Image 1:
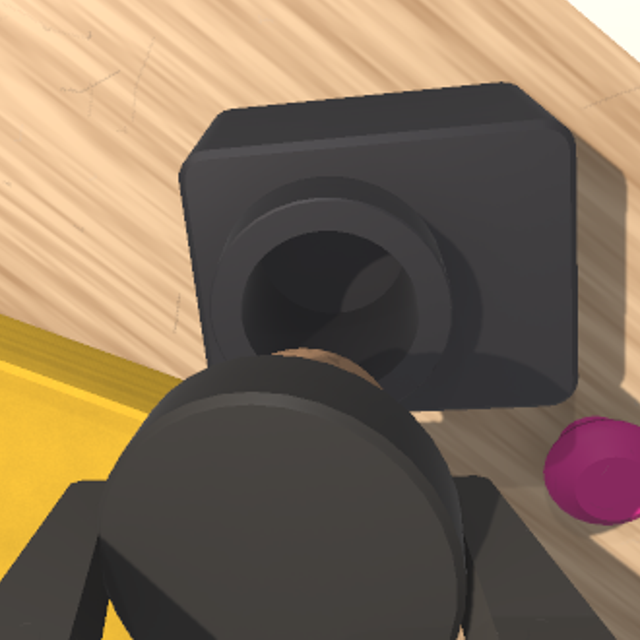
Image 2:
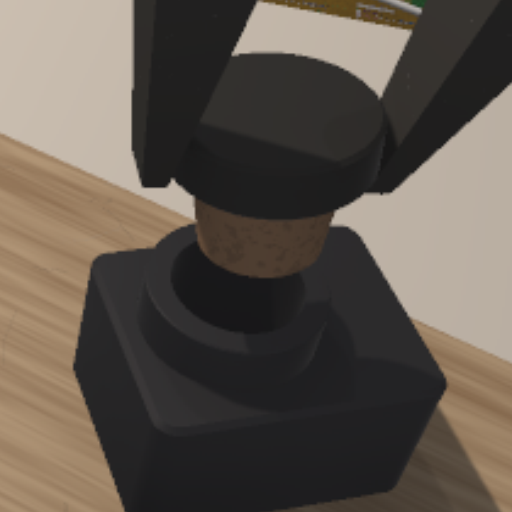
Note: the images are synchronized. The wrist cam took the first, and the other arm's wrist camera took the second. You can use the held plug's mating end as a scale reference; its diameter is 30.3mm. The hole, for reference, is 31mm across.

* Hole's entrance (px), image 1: (329, 313)
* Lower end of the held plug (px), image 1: (310, 429)
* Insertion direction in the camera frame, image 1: [0.12, -0.29, 0.95]
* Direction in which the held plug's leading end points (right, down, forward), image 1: [0.22, -0.19, 0.96]
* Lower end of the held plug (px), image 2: (259, 237)
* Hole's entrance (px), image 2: (238, 283)
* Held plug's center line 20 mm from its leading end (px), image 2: (269, 159)
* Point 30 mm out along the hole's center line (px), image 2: (268, 183)
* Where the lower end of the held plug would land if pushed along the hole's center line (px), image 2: (237, 309)
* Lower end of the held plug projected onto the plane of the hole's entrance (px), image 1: (315, 354)
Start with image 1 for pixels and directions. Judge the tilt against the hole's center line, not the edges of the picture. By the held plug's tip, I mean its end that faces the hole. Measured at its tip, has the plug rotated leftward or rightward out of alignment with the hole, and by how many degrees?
Rightward, 6°
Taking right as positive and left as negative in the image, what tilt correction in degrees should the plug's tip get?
-6°
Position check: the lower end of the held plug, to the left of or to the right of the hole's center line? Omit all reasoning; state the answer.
Left
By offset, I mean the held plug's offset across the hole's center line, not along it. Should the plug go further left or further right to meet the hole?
right
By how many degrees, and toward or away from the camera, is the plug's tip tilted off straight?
6 degrees, away from the camera.
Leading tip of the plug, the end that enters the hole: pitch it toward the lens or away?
Toward the lens
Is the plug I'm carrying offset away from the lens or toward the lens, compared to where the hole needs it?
It's offset away from the lens.
